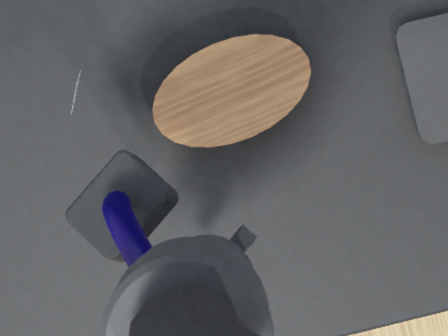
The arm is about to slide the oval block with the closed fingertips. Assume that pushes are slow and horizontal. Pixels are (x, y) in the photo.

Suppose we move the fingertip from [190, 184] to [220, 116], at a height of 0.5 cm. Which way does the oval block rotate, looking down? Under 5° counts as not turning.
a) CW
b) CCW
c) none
c

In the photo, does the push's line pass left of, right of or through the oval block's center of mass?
Through it

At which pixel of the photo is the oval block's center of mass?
[231, 90]
